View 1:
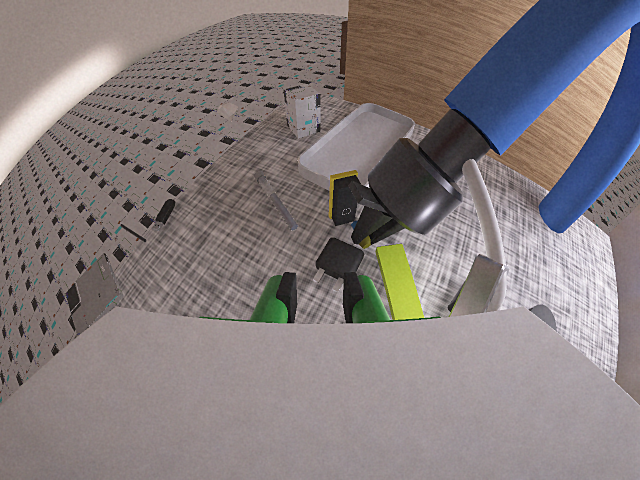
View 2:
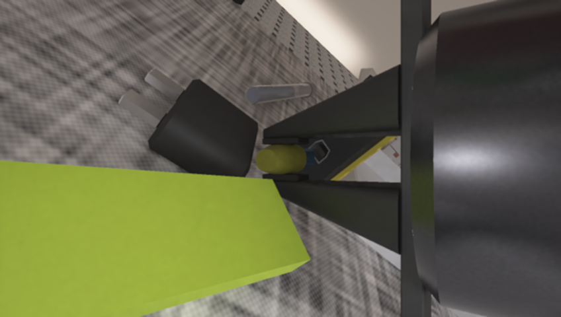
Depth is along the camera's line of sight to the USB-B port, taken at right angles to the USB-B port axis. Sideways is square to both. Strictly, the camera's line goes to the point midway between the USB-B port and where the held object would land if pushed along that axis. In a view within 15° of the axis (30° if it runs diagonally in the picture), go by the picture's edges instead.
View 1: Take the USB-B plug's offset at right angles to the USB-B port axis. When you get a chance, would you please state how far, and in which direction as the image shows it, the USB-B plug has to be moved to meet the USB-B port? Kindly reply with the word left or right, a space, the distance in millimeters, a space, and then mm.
left 3.7 mm

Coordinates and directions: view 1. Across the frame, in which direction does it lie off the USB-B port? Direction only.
right

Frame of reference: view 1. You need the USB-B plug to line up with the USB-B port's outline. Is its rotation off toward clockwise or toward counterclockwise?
It's off toward clockwise.
